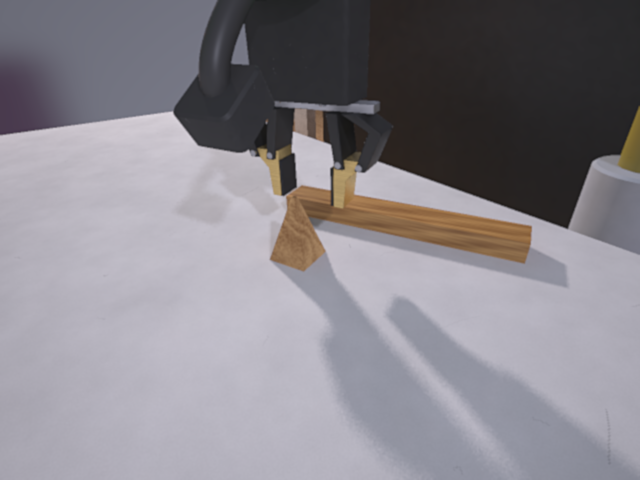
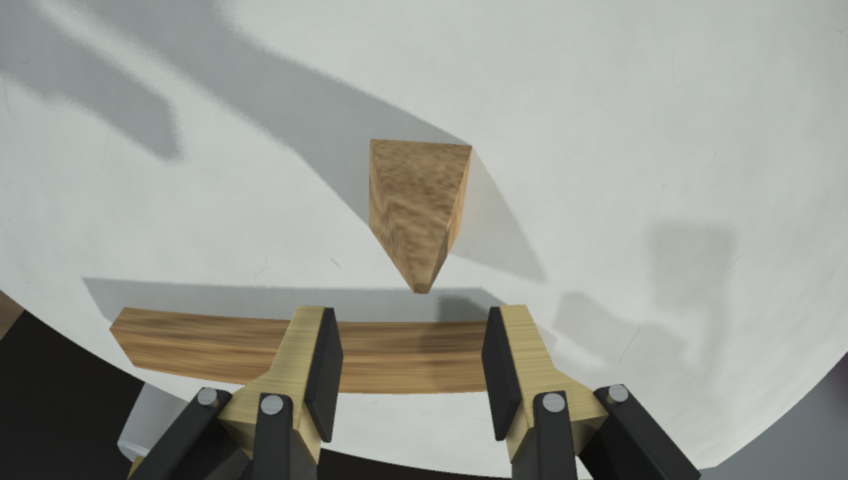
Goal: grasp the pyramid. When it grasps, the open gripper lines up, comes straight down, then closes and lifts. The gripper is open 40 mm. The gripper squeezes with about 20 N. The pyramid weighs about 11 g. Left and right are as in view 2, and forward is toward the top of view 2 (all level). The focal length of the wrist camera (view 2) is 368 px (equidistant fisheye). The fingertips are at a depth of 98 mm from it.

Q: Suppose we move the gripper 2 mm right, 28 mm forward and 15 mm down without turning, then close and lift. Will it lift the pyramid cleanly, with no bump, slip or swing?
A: Yes
